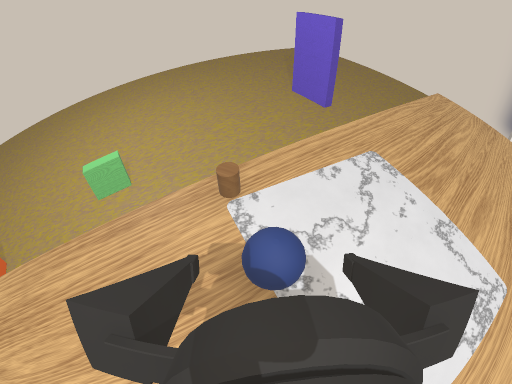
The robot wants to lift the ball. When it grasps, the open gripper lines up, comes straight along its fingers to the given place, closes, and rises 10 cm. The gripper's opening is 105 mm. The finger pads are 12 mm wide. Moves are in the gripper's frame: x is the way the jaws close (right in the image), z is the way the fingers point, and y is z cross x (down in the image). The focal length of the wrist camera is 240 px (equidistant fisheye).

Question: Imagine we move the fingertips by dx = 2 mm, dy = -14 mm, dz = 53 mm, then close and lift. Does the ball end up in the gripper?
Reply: No.

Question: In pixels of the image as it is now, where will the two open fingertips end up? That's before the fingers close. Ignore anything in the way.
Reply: [214, 228] and [327, 227]

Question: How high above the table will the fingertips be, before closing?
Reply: 59 mm

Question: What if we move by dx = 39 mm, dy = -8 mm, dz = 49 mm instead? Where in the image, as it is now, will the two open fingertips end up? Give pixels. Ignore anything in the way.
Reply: [254, 236] and [364, 233]

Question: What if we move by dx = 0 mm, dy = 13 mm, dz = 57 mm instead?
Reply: [213, 254] and [322, 253]

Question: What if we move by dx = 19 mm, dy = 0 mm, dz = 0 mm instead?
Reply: [224, 265] and [365, 260]

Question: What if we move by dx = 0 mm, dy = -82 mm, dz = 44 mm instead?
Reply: [208, 152] and [330, 153]
